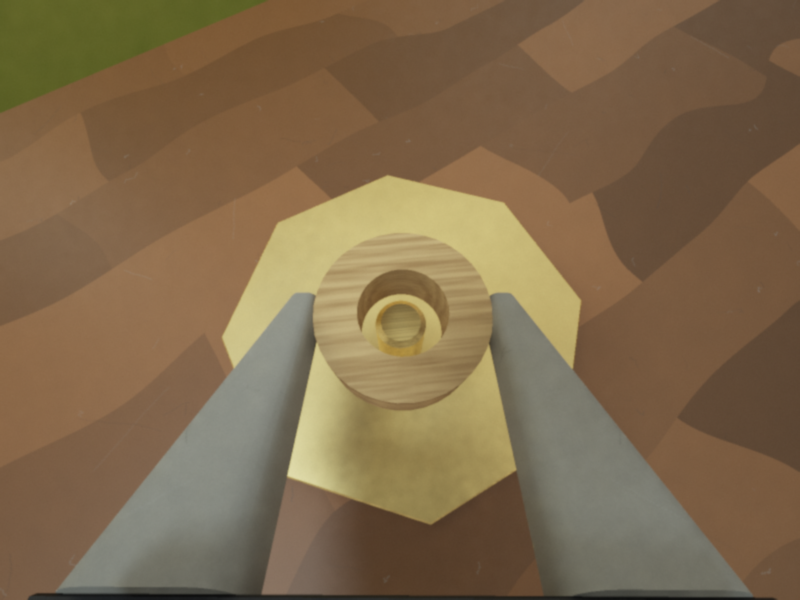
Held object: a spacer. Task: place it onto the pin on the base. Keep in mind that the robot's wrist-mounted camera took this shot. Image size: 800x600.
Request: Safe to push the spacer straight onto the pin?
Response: No. Tilt the spacer's rear end 2 degrees away from the viewer, pivoting on its leading end. Move the spacer 0.55 cm away from the viewer. Then guide it straight on.
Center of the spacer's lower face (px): (401, 331)
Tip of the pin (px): (400, 321)
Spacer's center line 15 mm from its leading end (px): (402, 316)
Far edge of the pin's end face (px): (401, 303)
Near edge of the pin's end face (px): (400, 341)
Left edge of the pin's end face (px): (381, 321)
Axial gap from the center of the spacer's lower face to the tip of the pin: 0.61 cm
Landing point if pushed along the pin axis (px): (401, 337)
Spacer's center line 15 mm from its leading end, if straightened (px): (402, 315)
